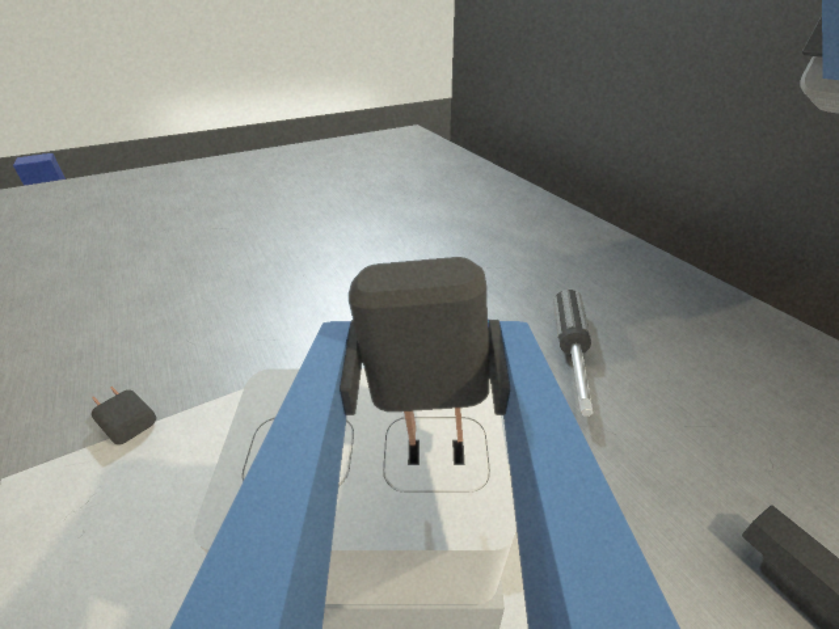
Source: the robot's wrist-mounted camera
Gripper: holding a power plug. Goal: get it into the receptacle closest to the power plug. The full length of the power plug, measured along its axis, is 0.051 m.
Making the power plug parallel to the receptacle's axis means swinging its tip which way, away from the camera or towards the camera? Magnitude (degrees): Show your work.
If it were straight, the power plug would be seen about 32° from end-on
It's seen about 40° from end-on
Its rear end leans 40 - 32 = 8° away from the camera, so its tip points towards the camera
Answer: away, 8 degrees
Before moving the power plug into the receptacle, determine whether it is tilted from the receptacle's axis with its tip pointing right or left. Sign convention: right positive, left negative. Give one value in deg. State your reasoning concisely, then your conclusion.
Tip at (436, 434)
50 mm back along its center line: (415, 276)
If it were straight, that would be at (440, 294)
The difference has a component of 26.2 px left
At about 4.91 px/mm, that's 26.2 / 4.91 = 5.3 mm
Its rear end leans asin(5.3 / 50) = 6° that way, so its tip points right
Answer: 6
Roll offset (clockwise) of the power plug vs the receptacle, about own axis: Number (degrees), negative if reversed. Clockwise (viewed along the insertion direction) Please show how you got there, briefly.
Across its tip, its midline runs from (410, 436) to (462, 433)
Matched to the receptacle, that would run from (410, 436) to (462, 433)
So it's rolled about 0°
Answer: 0
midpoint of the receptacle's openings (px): (436, 452)
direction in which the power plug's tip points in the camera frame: [0.10, 0.82, 0.56]
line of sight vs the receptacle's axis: 30 degrees
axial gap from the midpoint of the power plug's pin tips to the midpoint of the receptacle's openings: 9.4 mm
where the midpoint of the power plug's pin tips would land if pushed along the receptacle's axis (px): (435, 452)
